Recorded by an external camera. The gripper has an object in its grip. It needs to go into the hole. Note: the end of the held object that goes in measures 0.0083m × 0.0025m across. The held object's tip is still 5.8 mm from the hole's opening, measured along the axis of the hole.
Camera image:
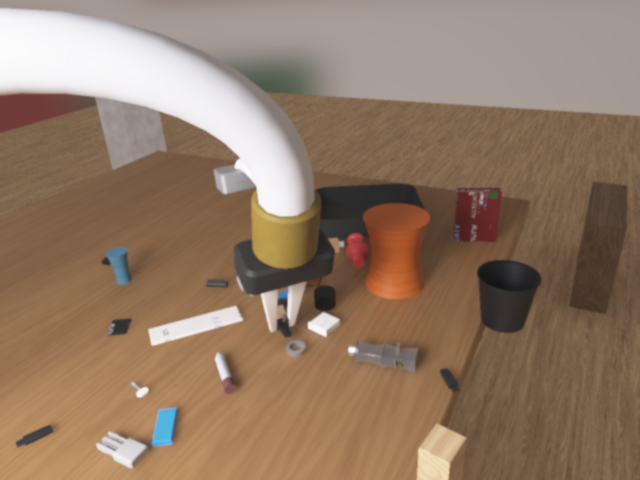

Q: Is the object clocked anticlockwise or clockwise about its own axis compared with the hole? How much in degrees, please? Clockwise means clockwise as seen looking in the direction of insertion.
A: Can't tell exactly from this view: somewhere between 50° clockwise and 6° clockwise. I'd look again from closer, or from another side.
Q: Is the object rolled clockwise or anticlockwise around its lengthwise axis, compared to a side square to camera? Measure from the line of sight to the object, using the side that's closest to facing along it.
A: clockwise
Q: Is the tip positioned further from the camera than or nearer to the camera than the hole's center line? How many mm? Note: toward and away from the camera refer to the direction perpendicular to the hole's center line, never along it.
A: nearer, 3.1 mm
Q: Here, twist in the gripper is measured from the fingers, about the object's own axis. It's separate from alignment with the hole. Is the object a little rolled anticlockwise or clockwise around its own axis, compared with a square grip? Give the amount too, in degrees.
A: Hard to tell from this view: somewhere between 29° clockwise and 15° anticlockwise. A closer look or another angle would help.
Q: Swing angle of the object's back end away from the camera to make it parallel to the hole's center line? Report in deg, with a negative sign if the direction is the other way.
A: -2
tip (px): [278, 320]
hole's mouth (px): [279, 319]
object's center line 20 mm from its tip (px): [284, 329]
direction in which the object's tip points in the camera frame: [-0.41, -0.42, 0.81]
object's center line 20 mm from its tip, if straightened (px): [282, 330]
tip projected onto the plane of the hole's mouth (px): [277, 318]
